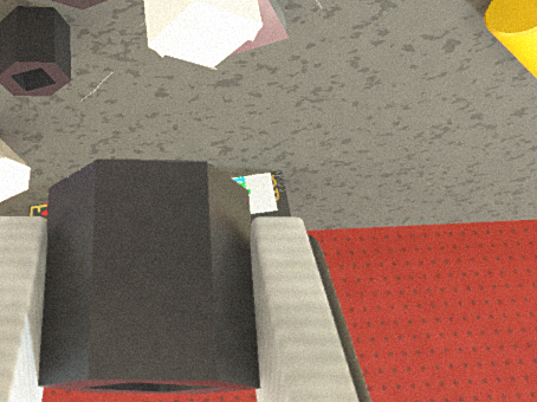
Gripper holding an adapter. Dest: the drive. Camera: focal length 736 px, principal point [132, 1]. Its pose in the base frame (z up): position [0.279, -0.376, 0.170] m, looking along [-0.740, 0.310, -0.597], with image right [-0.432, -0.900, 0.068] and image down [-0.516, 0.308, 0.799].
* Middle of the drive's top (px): [206, 46]
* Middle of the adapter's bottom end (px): [148, 187]
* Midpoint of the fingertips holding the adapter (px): [148, 274]
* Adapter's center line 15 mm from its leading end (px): [149, 299]
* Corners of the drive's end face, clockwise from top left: [157, 55], [198, 19], [256, 37], [213, 71]
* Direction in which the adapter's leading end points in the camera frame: [0.01, -0.86, 0.52]
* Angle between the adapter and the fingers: 38°
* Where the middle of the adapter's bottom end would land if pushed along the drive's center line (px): [140, 84]
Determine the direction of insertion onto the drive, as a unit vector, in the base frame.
[0.00, 0.00, -1.00]
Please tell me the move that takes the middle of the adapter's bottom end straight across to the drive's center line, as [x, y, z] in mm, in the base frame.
[4.6, -13.0, 0.0]
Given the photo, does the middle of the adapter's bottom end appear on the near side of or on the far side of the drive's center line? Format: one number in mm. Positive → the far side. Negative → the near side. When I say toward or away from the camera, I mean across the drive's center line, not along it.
9
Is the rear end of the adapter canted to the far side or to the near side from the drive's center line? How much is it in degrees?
5° to the far side
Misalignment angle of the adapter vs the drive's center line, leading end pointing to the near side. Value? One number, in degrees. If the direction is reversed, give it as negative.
5
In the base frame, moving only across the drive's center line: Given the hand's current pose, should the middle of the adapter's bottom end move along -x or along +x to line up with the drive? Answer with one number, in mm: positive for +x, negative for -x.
5
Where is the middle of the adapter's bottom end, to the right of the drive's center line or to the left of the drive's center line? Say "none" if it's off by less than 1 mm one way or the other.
Left
